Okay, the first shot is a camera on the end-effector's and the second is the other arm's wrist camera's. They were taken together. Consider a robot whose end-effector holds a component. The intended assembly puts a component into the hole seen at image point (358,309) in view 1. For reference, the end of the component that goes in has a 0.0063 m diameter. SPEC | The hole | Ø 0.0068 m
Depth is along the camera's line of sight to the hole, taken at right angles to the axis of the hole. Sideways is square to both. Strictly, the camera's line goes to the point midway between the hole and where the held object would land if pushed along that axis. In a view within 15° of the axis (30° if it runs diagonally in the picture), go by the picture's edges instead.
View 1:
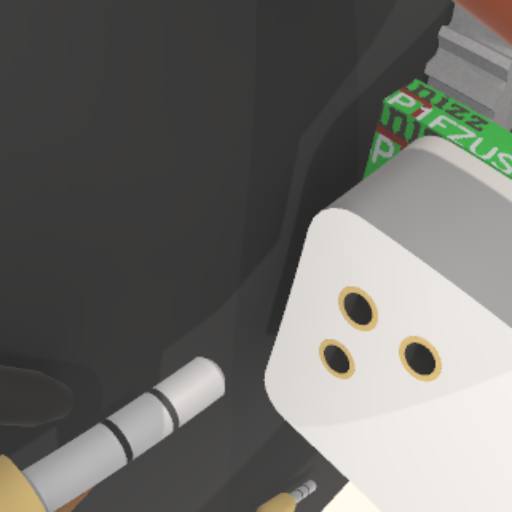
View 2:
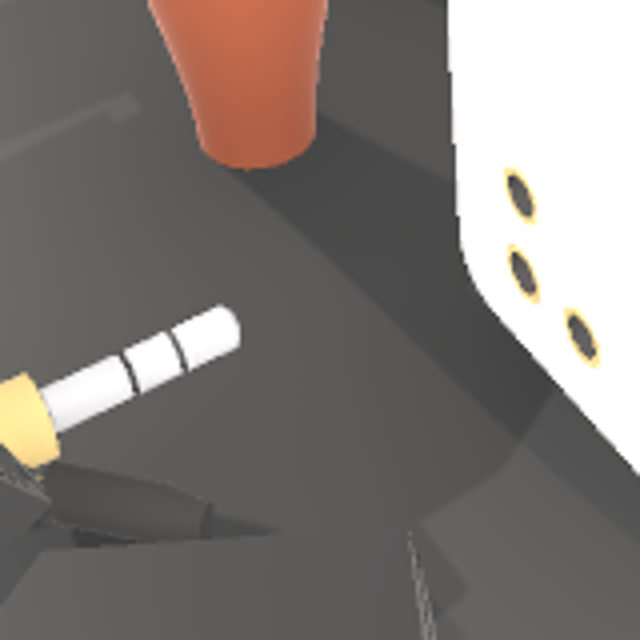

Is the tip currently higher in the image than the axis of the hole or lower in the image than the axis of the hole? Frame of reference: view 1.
higher
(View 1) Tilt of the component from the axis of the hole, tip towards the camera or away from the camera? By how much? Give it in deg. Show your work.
Tip at [213, 373]
30 mm back along its center line: [27, 497]
If it were straight, that would be at [27, 495]
The difference has a component of 0.7 px away from the camera
At about 1.46 px/mm, that's 0.7 / 1.46 = 0.5 mm
Its back end leans asin(0.5 / 30) = 1° that way, so its tip points towards the camera
=> towards, 1°
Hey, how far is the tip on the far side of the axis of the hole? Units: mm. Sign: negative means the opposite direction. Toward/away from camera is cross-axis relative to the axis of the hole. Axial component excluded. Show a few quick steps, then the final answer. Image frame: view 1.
View 1: tip at [213, 373], hole at [358, 309]
View 2: tip at [233, 324], hole at [523, 273]
Let g be the gap along the axis, d the offset away from view 1's camera, and s the offset downward in view 1
s ≈ -6.4 mm
In view 1 it looks 20.4 mm out along the axis: 0.75 g + 0.66 d + 0.02 s = 20.4
In view 2 it looks 41.1 mm out along the axis: 0.93 g - 0.13 d - 0.36 s = 41.1
Solving: g = 39.7 mm, d = -14.1 mm
=> -14.1
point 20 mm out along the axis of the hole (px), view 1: [289, 368]
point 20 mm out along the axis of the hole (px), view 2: [406, 329]
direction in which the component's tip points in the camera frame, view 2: [0.85, -0.32, 0.43]
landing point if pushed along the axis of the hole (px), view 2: [467, 218]
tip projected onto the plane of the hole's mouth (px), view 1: [377, 243]
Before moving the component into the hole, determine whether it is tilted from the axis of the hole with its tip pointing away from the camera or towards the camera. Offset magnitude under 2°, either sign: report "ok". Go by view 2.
ok
